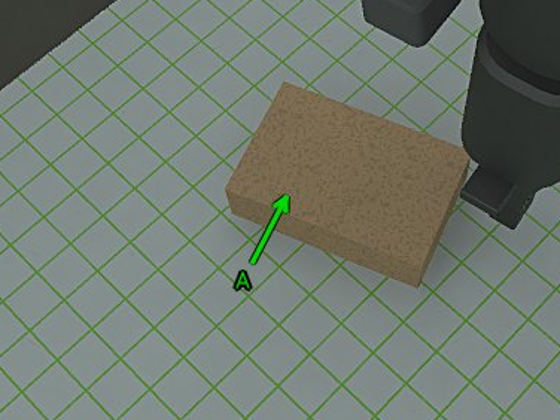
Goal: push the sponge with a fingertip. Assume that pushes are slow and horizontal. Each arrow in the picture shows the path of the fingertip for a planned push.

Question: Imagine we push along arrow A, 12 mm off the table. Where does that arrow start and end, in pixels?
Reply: From [252, 262] to [285, 197]

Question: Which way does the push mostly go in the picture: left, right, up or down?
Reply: up

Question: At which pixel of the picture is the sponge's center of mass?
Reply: [349, 183]

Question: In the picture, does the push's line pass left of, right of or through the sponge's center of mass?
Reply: Left of it

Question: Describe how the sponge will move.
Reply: It slides, and turns clockwise by about 15° (seen from above).
